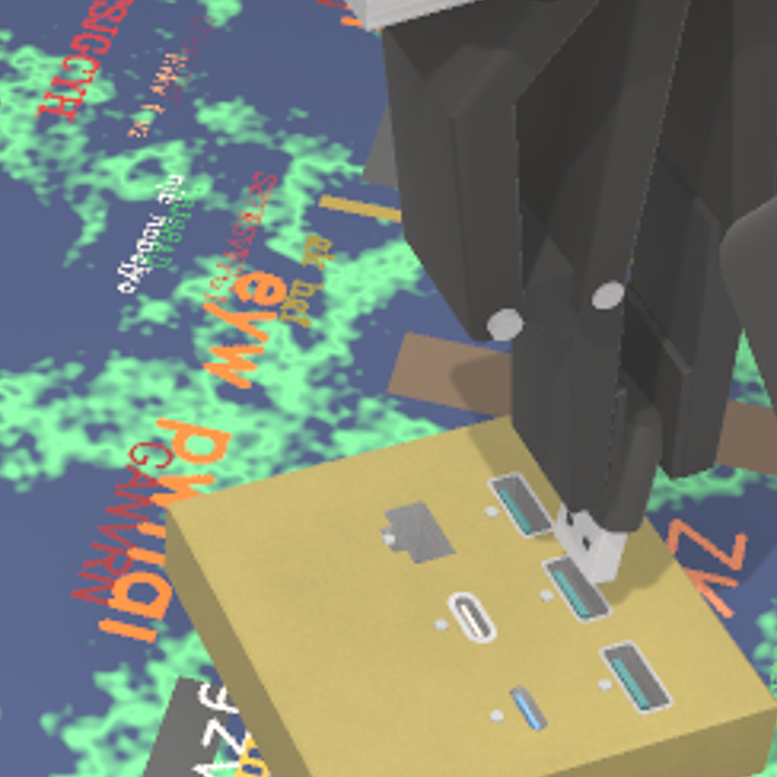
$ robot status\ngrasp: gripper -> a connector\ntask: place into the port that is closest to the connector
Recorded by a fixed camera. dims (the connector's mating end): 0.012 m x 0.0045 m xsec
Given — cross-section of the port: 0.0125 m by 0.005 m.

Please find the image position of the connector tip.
[583, 557]
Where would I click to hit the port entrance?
[577, 588]
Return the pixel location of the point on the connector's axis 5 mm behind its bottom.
[590, 532]
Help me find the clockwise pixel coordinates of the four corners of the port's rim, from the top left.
[544, 564], [572, 556], [610, 612], [581, 620]
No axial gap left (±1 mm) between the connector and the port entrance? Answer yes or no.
no
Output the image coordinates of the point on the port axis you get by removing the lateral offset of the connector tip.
[584, 546]
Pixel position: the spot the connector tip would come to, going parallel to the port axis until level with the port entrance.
[576, 599]
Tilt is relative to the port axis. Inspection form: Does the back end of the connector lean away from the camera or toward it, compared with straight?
The back end leans 7° away from the camera.
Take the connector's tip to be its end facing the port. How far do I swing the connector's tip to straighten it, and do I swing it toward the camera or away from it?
7°, away from the camera
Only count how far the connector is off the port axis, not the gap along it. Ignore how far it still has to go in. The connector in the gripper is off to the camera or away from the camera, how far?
To the camera, 2.3 mm.
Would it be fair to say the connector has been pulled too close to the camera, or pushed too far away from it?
pulled
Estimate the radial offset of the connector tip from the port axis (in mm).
2.3
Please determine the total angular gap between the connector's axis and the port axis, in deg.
8
